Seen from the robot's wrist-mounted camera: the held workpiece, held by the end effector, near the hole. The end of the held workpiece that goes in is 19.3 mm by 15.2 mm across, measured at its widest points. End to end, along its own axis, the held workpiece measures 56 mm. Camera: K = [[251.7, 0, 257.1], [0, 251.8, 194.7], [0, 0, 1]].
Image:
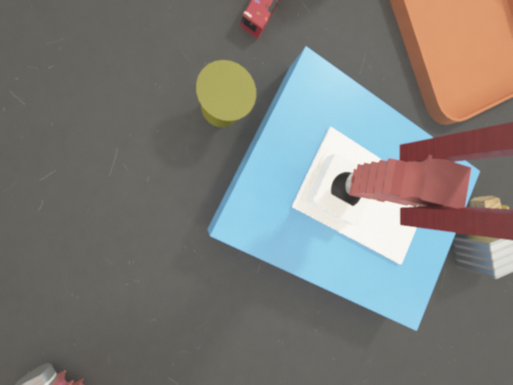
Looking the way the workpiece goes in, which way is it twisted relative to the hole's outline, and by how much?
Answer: Counterclockwise, 16°
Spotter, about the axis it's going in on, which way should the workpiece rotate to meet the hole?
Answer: Clockwise
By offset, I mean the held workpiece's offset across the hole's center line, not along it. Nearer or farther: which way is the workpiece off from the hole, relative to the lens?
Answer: Farther
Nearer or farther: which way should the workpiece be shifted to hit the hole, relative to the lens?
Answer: Nearer
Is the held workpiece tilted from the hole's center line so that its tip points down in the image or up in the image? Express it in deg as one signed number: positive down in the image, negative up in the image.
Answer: 0
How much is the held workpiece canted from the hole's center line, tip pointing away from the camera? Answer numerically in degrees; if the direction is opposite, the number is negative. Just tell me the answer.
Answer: 0
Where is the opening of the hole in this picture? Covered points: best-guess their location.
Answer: (346, 189)
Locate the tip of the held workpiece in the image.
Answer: (358, 186)
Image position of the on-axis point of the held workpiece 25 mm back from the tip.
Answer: (389, 185)
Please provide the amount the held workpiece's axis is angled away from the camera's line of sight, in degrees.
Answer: 36
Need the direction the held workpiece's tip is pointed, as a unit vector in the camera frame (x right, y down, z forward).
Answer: [-0.25, -0.01, 0.97]
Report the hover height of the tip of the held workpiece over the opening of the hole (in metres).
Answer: 0.0106
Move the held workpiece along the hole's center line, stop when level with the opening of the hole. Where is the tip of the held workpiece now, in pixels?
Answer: (348, 186)
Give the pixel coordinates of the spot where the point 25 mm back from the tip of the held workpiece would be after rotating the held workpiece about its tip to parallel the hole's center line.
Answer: (389, 185)
